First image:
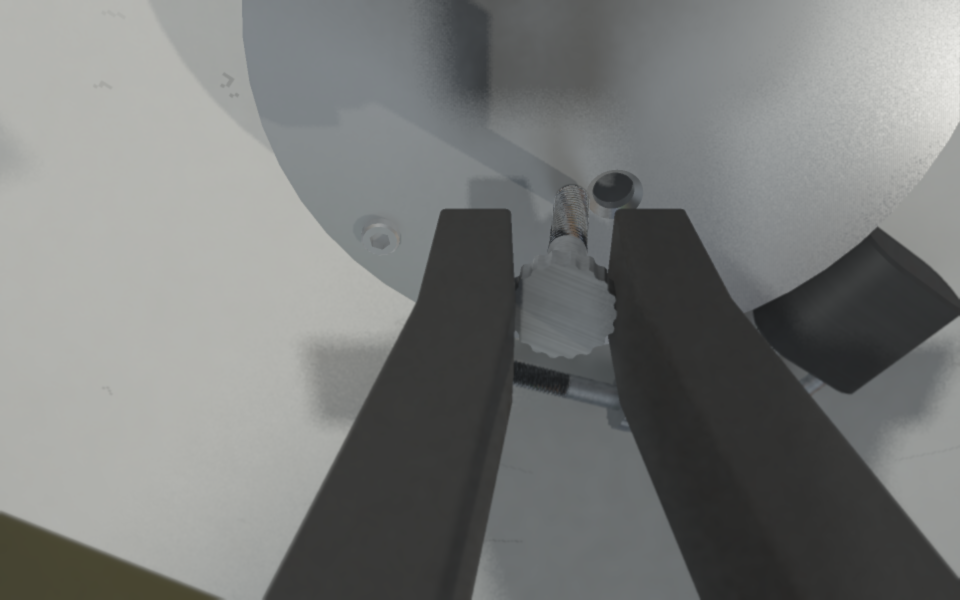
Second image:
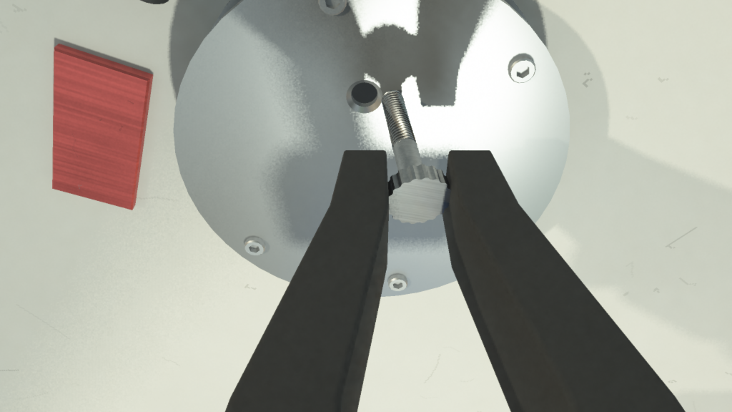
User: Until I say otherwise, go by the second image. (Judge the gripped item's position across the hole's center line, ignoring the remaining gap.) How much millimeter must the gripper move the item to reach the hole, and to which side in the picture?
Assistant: 7.3 mm to the left
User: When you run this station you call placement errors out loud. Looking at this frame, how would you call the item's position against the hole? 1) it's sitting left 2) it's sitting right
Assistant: 2
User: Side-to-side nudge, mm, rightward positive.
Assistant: -7.3 mm
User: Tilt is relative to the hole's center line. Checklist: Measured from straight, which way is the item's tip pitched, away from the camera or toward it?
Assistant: The tip is pitched 9° toward the camera.
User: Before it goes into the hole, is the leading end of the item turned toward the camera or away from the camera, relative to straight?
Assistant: toward
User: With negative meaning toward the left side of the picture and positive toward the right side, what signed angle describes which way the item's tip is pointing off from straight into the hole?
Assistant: -7°
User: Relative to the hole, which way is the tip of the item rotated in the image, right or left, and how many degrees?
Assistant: Left, 7 degrees
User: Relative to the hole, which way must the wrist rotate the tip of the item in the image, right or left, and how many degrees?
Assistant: Right, 7 degrees
